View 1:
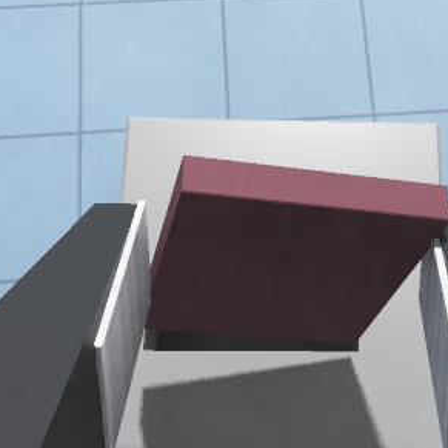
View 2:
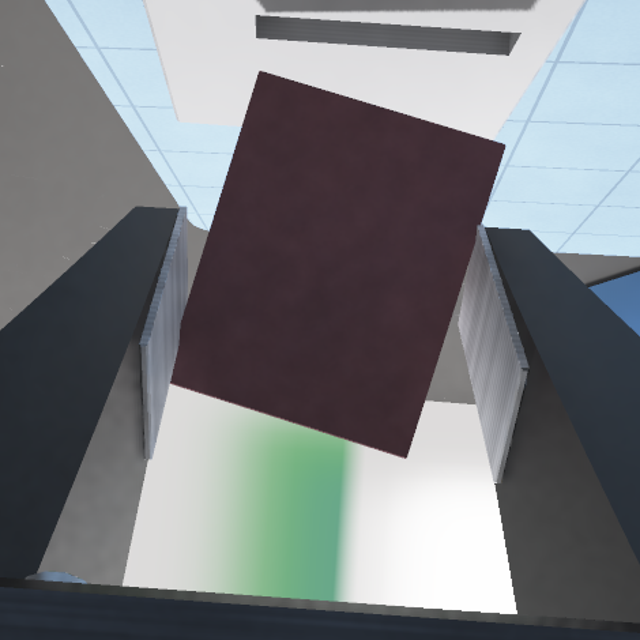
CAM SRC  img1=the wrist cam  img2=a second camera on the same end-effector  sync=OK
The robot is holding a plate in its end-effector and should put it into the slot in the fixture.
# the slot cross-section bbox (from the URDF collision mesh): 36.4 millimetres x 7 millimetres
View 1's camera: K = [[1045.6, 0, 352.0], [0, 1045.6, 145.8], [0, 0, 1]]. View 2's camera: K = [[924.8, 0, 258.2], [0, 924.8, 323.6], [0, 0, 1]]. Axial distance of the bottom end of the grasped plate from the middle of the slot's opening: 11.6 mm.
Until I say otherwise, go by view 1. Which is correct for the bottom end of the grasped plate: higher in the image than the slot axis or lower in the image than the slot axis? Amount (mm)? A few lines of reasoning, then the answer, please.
Leading end at (250, 321), slot at (252, 330)
Gap along the axis ≈ 11.6 mm
Pushed straight in, it lands at (252, 336)
Its miss has a component of 6.3 px toward the bottom of the picture
Scale that way ≈ 5.83 px/mm
Offset = 6.3 / 5.83 = 1.1 mm
So: 1.1 mm lower
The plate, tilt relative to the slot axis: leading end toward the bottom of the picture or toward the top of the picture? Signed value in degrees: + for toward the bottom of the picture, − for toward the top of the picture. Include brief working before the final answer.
Leading end at (250, 321)
30 mm back along its center line: (294, 238)
If it were straight, that would be at (243, 270)
The difference has a component of 35.3 px toward the top of the picture
At about 7.14 px/mm, that's 35.3 / 7.14 = 4.9 mm
Its tail end leans asin(4.9 / 30) = 9° that way, so its leading end points toward the bottom of the picture
So: 9
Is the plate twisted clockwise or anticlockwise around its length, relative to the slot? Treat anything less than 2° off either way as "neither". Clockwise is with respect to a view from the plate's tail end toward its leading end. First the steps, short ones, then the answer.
Across its leading end, its midline runs from (140, 313) to (354, 329)
Matched to the slot, that would run from (140, 313) to (354, 329)
So it's rolled about 0°
So: neither
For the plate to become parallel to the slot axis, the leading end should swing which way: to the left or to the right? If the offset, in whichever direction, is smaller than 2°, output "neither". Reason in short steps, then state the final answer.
Leading end at (250, 321)
30 mm back along its center line: (294, 238)
If it were straight, that would be at (243, 270)
The difference has a component of 49.6 px to the right
At about 7.43 px/mm, that's 49.6 / 7.43 = 6.7 mm
Its tail end leans asin(6.7 / 30) = 13° that way, so its leading end points to the left
So: Right
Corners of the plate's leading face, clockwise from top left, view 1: (141, 297), (353, 314), (354, 344), (139, 328)
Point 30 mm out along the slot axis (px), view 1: (246, 285)
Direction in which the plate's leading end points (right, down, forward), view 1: [-0.28, 0.51, 0.81]
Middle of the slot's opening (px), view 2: (384, 35)
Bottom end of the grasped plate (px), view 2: (380, 111)
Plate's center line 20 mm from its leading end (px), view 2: (336, 250)
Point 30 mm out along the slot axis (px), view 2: (371, 243)
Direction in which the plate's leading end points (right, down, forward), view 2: [0.30, -0.95, -0.02]
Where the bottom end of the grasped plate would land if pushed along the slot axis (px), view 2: (385, 32)
